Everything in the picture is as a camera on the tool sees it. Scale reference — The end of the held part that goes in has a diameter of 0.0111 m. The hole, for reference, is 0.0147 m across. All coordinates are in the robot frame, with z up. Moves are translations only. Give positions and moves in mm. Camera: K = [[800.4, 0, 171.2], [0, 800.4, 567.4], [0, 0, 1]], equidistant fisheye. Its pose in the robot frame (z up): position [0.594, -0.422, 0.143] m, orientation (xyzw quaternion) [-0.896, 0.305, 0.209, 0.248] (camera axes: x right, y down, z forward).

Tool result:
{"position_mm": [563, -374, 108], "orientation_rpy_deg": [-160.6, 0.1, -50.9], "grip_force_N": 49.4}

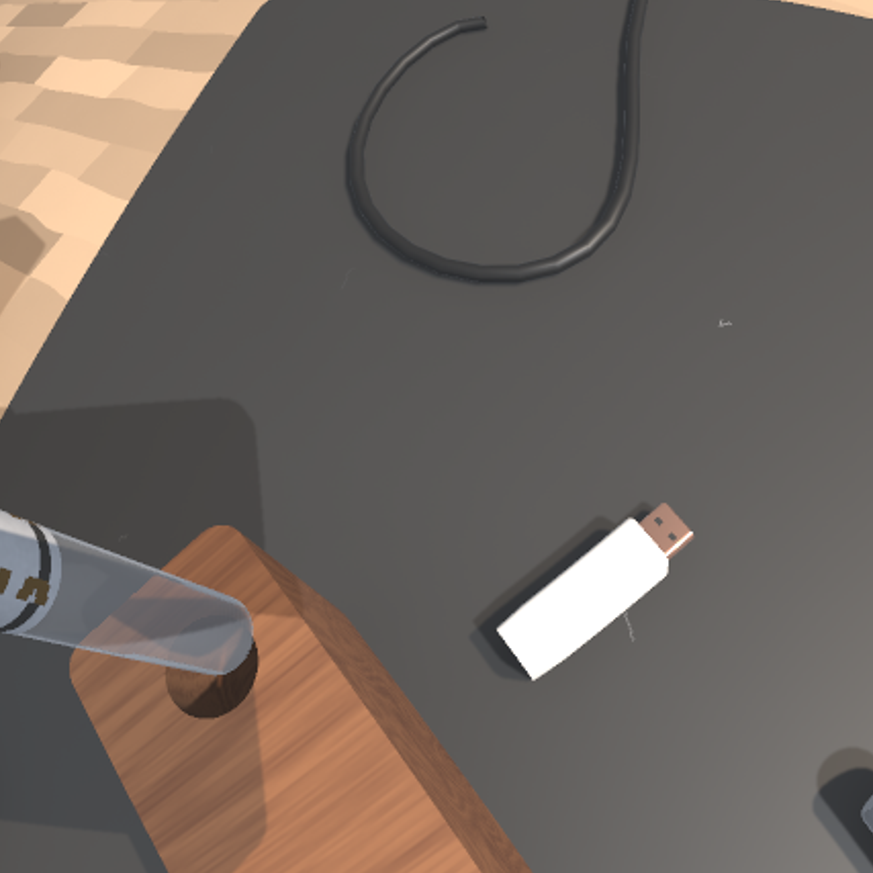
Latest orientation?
[-160.6, 0.1, -50.9]

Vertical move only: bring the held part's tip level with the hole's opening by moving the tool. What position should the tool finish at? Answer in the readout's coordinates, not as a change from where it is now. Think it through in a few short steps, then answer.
Now at [563, -374, 108]
Move by [0, 0, -1]
x: 563 + 0 = 563
y: -374 + 0 = -374
z: 108 - 1 = 107
So: [563, -374, 107]
